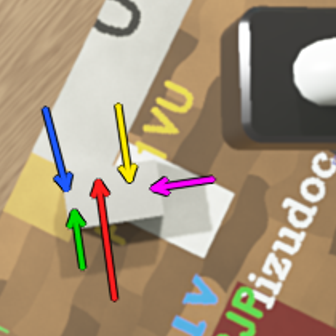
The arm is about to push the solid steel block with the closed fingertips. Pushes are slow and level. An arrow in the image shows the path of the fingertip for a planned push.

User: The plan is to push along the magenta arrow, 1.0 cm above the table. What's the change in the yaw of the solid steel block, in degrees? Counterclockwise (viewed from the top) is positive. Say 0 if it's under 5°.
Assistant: 0
